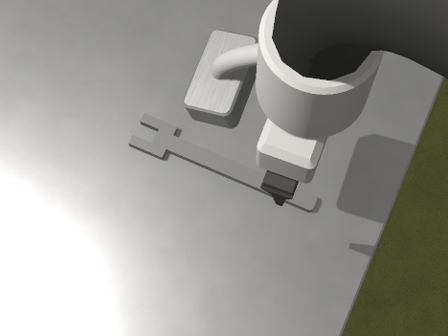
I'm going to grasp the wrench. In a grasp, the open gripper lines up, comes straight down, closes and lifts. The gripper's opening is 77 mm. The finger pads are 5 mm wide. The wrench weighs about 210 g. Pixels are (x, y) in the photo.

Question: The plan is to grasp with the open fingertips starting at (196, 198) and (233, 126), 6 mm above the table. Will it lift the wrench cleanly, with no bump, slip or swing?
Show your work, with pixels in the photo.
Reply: Way in: clear.
The fingers overlap it by 3 mm from their tips.
Width at the pads: 14 mm
Once gripped, the pads press on it head-on.
Weight: about 210 g
Center of mass: (216, 163), 1 mm horizontally from the middle of where it's gripped
The pads can hold that.
Answer: Yes
